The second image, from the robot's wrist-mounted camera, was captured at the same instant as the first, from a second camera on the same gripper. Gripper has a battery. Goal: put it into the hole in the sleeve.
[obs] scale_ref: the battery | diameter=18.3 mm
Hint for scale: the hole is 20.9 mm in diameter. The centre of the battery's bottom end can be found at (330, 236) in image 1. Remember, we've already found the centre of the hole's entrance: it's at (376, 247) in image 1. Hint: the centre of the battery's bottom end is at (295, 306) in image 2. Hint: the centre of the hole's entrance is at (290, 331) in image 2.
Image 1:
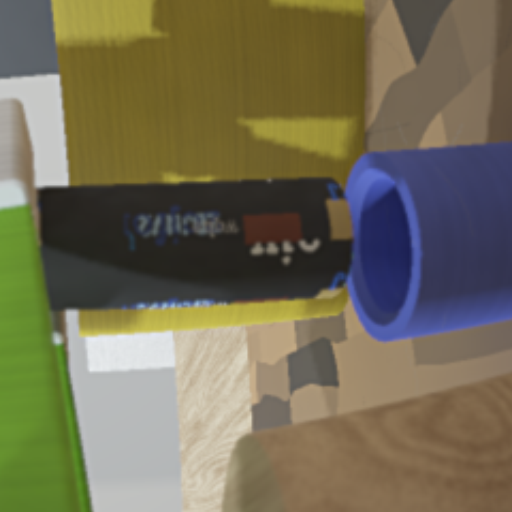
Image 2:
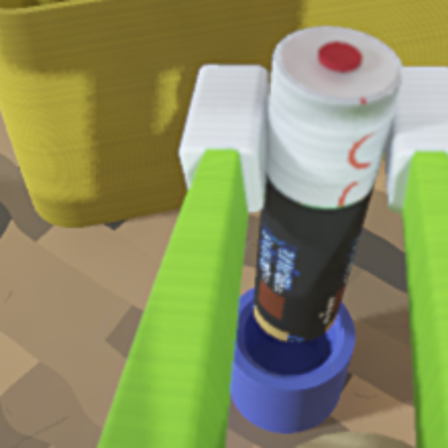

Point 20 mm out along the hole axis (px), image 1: (256, 259)
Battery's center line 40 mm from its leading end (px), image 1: (72, 247)
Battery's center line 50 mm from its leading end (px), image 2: (325, 138)
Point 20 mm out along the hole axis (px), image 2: (293, 283)
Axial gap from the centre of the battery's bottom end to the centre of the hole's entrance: 7 mm
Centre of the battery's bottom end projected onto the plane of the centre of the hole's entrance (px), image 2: (294, 322)
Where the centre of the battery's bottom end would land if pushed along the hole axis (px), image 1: (372, 232)

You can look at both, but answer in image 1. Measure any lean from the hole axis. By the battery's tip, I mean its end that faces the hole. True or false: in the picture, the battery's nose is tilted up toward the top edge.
False

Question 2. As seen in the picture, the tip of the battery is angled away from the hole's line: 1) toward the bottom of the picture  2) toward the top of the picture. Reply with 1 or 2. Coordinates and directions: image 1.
1

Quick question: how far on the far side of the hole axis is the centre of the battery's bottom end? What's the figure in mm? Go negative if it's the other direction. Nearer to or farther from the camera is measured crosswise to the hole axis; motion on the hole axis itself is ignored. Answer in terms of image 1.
1

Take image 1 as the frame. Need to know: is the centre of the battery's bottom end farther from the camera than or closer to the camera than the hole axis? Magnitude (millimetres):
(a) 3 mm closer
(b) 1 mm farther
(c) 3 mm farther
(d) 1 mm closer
b
